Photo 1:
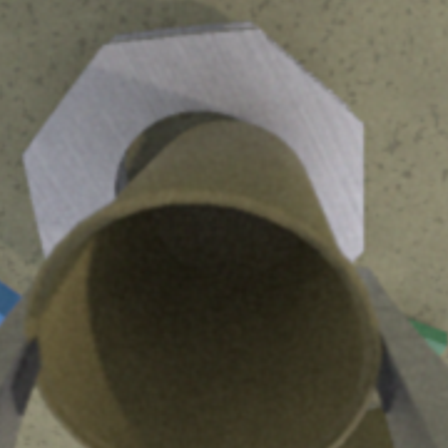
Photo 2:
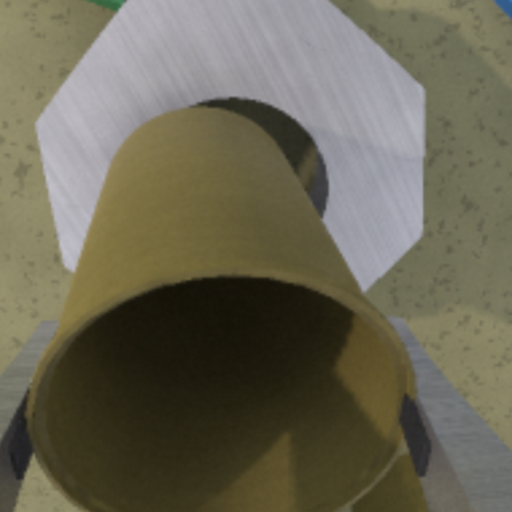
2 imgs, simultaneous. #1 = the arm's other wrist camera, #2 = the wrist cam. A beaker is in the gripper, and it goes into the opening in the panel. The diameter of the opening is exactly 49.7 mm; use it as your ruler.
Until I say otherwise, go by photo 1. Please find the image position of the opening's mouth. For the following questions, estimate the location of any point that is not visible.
x=199, y=193

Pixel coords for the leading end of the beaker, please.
x=229, y=202

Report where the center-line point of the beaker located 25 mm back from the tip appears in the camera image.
x=222, y=235

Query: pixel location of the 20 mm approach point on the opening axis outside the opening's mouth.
x=198, y=223

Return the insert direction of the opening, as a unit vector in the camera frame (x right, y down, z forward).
[-0.02, -0.38, 0.92]

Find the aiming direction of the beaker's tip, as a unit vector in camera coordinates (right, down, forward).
[0.07, -0.31, 0.95]

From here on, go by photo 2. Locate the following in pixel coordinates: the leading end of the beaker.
x=198, y=197

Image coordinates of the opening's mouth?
x=232, y=192

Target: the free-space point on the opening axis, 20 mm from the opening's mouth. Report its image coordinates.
x=232, y=223

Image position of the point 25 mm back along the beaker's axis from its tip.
x=204, y=246

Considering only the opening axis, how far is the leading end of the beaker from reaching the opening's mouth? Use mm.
5.1 mm

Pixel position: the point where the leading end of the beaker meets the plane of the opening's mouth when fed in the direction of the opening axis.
x=199, y=189

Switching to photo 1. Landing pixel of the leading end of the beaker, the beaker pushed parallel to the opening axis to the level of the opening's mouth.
x=228, y=196

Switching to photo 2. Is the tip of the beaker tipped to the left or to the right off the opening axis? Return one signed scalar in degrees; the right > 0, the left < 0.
-5

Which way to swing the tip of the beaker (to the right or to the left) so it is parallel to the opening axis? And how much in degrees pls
5° right

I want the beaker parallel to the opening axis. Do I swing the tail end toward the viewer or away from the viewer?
Toward

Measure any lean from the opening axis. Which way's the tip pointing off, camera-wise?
Toward the camera.

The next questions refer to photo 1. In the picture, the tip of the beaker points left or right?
right
